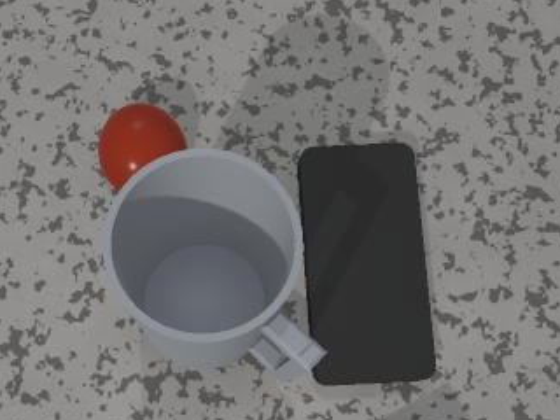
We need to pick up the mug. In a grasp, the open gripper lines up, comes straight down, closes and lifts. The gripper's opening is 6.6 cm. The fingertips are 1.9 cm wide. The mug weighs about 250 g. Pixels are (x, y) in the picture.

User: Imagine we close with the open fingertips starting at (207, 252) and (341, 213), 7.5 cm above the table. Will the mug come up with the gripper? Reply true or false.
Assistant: true
